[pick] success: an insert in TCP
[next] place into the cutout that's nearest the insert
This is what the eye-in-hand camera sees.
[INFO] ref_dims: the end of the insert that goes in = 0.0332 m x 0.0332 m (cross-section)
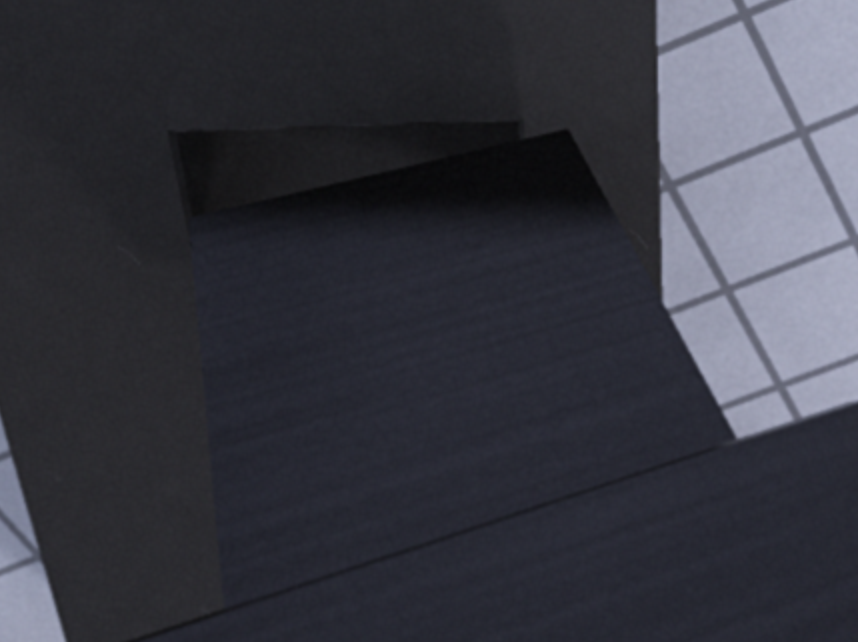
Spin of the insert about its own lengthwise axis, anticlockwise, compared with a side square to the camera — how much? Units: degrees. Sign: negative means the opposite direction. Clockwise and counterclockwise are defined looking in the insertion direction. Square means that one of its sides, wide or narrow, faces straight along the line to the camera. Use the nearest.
-6
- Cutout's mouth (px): (364, 269)
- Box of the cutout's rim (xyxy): [173, 123, 537, 401]
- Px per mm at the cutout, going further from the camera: 7.9
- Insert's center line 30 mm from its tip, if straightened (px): (341, 596)
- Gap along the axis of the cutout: 10.7 mm
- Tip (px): (405, 311)
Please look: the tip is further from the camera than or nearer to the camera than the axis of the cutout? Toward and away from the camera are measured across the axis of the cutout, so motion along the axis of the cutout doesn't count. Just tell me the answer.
Nearer
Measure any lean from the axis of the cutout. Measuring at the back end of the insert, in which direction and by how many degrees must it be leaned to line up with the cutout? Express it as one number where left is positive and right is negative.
+20°
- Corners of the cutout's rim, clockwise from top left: (173, 134), (518, 123), (537, 390), (226, 401)
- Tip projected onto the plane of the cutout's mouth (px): (421, 239)
